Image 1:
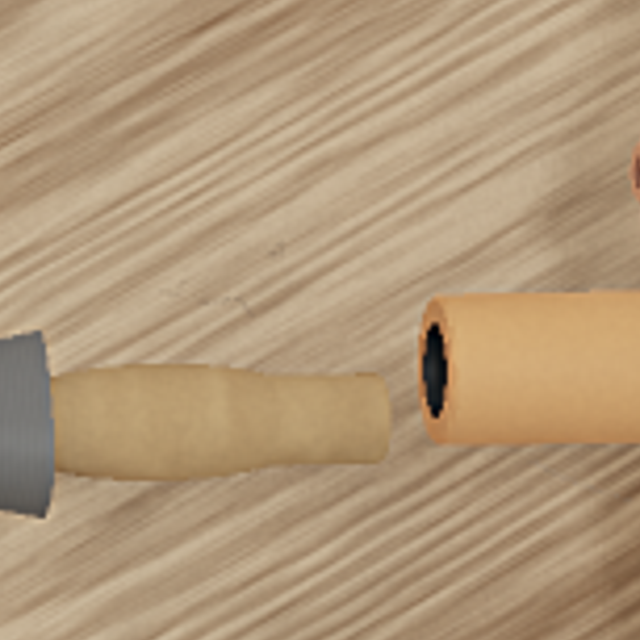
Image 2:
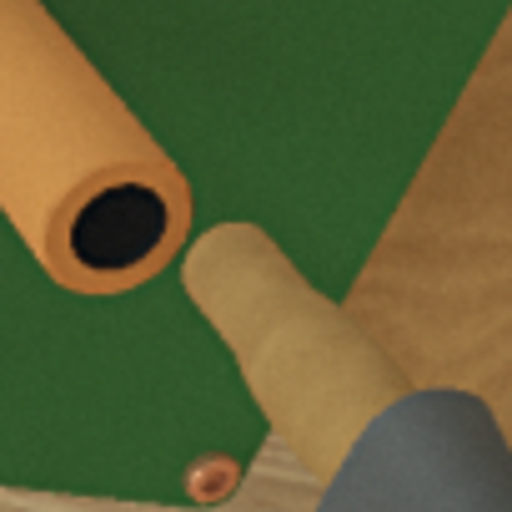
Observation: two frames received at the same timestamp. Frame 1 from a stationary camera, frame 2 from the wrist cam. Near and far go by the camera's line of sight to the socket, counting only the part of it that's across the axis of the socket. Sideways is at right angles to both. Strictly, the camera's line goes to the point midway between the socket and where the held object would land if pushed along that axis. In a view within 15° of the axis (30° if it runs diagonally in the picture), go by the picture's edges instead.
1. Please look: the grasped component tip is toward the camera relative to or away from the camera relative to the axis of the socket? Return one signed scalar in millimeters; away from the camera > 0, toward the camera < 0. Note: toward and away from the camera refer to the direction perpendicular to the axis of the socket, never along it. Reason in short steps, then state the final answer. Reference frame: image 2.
Image 2: tip at (226, 261), socket at (119, 228)
Image 1: tip at (380, 418), socket at (434, 370)
Let g be the gap along the axis, d the offset away from image 2's camera, and s the offset to the right in image 2
s ≈ 4.9 mm
In image 2 it looks 7.0 mm out along the axis: 0.65 g + 0.76 d - 0.02 s = 7.0
In image 1 it looks 4.5 mm out along the axis: 0.97 g + 0.24 d + 0.03 s = 4.5
Solving: g = 2.8 mm, d = 7.0 mm
=> 7.0

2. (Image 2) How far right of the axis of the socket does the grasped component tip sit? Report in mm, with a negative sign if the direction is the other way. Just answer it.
4.9

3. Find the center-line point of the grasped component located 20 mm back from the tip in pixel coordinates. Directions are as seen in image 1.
(146, 422)

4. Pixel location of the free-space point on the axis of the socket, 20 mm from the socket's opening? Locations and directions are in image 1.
(195, 374)

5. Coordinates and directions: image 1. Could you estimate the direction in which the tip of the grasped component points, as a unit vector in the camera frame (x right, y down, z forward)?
[1.00, -0.02, 0.03]

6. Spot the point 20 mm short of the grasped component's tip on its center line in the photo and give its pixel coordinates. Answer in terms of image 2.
(344, 407)

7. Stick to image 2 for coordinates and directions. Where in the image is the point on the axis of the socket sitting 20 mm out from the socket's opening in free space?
(232, 375)

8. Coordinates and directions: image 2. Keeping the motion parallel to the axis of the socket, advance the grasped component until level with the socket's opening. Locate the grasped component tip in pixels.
(210, 242)

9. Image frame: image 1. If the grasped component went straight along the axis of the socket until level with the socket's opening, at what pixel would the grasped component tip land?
(413, 417)
